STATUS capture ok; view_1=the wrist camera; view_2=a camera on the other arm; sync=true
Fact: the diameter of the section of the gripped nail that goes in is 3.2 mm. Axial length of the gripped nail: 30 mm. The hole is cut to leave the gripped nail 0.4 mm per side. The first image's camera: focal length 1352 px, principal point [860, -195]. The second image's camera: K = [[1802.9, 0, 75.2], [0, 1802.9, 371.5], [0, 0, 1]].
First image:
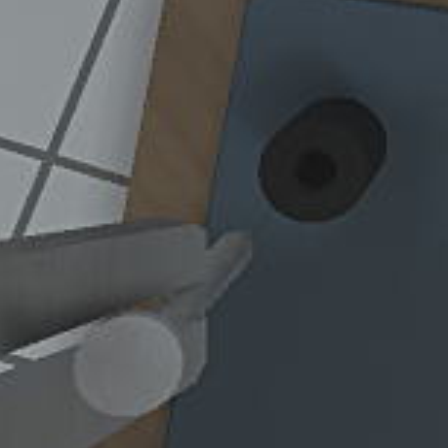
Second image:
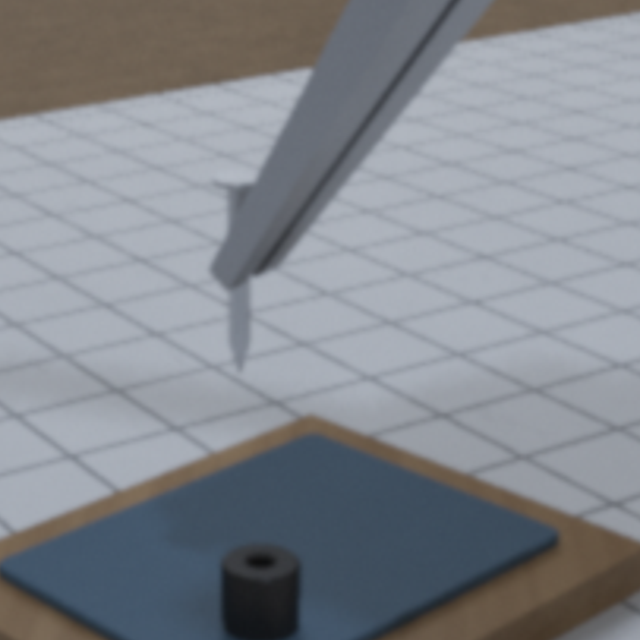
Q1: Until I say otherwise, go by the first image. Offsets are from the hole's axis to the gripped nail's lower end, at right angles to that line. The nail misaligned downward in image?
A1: No

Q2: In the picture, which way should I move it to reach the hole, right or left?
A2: left

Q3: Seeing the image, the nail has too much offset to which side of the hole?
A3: The right

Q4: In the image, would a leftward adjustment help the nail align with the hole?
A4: Yes
